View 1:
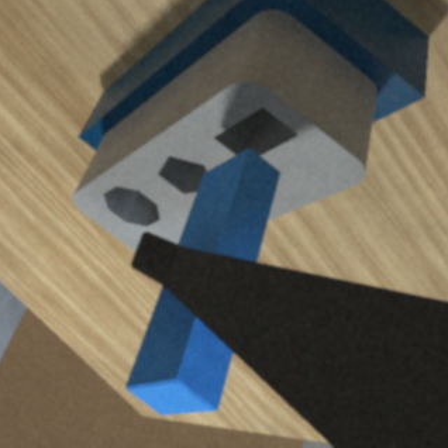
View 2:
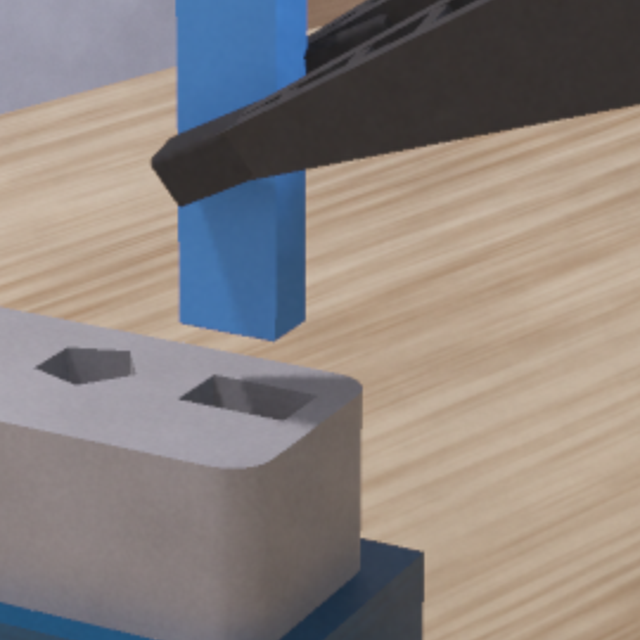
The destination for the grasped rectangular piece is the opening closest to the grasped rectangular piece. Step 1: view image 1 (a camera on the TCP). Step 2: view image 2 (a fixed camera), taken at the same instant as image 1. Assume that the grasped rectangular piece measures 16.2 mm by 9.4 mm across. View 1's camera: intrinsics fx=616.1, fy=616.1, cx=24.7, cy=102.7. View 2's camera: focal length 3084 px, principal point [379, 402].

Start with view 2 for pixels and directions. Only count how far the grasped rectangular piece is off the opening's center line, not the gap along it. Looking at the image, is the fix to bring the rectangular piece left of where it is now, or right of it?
The fix is to bring it right.
